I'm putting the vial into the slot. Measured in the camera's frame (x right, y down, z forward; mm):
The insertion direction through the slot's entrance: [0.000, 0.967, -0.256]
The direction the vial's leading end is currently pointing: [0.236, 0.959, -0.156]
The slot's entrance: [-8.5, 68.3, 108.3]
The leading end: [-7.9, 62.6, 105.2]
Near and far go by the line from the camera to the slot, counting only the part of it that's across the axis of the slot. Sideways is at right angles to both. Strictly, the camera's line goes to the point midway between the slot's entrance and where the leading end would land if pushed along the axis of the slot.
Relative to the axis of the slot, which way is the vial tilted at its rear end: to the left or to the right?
left
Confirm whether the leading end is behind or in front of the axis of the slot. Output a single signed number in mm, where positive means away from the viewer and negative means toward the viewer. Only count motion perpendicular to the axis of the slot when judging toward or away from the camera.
-4
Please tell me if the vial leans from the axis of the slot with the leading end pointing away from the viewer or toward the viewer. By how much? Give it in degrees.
5° away
